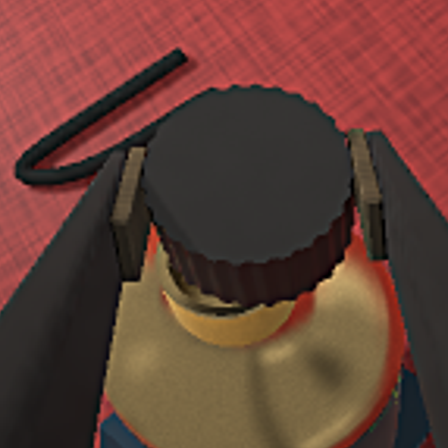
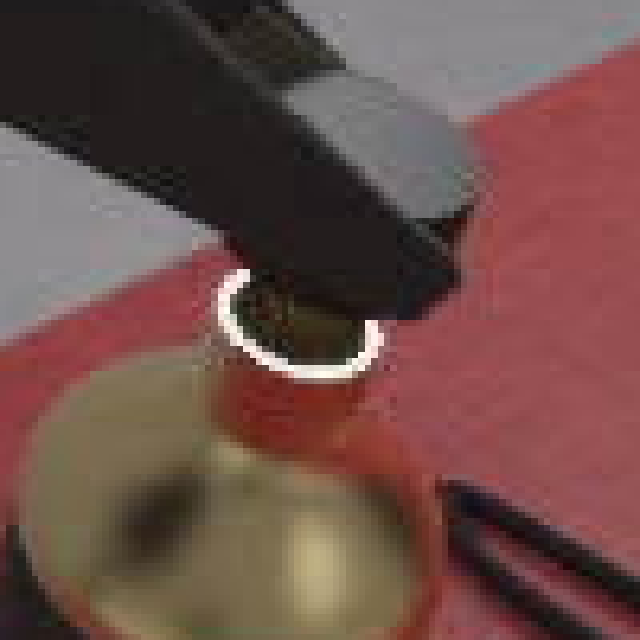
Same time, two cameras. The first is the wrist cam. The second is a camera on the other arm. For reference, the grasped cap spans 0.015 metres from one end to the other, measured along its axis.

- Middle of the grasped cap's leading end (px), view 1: (256, 219)
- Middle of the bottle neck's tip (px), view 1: (222, 256)
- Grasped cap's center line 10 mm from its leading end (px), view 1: (250, 186)
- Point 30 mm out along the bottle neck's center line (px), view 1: (196, 167)
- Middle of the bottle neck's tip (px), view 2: (299, 319)
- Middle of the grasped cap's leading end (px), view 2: (331, 241)
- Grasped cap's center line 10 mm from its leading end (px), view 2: (353, 176)
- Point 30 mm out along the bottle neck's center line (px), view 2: (361, 132)
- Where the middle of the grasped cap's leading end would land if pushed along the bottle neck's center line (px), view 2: (292, 357)
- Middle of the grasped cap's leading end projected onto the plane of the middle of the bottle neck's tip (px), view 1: (267, 269)
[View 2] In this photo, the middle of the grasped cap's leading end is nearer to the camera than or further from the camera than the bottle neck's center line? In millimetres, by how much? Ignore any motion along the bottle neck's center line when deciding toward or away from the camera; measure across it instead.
7.6 mm nearer
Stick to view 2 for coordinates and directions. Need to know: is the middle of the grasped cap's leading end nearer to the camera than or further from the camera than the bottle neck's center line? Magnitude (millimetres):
7.6 mm nearer
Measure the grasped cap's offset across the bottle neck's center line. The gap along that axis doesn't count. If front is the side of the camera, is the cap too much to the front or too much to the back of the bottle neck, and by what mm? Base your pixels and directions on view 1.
Too much to the front, 4.1 mm.
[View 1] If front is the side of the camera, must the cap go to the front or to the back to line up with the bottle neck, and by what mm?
To the back, 4.1 mm.
